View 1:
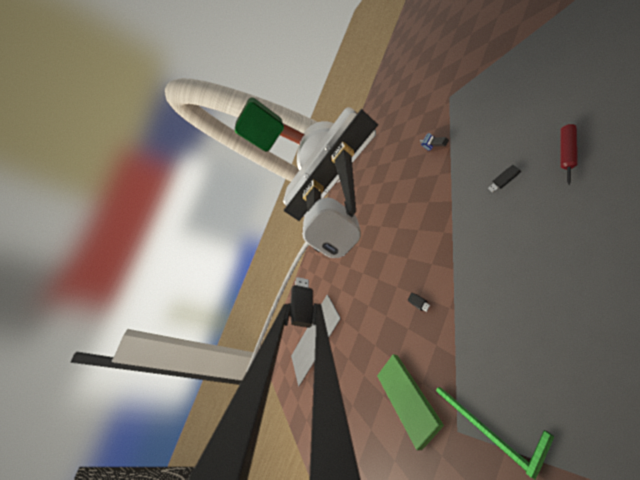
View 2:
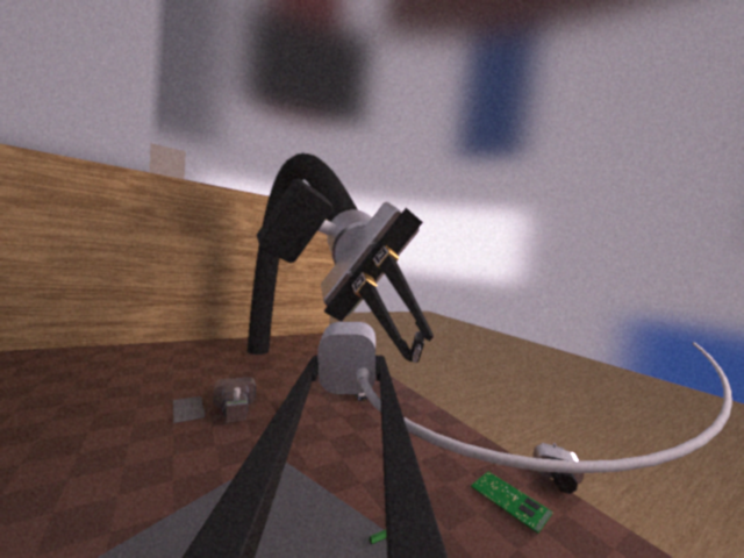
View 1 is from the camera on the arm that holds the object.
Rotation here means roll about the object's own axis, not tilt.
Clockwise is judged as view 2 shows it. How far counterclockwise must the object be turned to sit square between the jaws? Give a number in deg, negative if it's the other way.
-23.8
